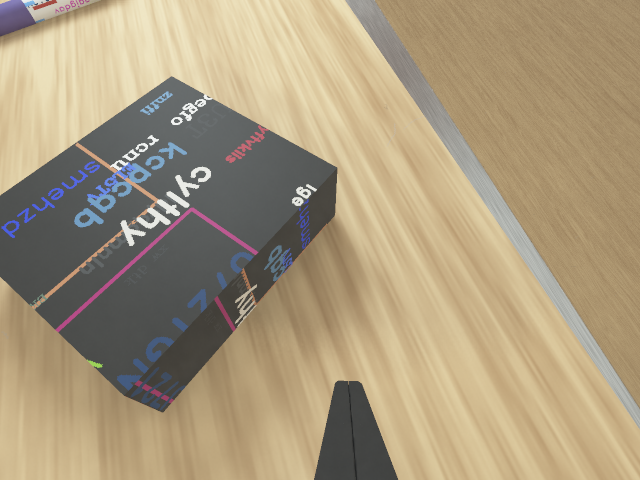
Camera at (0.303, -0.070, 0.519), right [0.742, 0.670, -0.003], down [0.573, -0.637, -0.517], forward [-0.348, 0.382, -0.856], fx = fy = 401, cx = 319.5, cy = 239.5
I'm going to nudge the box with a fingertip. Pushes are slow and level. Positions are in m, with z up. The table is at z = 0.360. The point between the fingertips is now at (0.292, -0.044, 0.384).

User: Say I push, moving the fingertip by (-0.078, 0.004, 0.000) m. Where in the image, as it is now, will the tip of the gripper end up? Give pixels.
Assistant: (203, 239)

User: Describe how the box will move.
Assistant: It slides along with almost no turn.

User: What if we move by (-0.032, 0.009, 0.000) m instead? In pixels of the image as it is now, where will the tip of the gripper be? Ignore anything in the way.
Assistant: (295, 302)
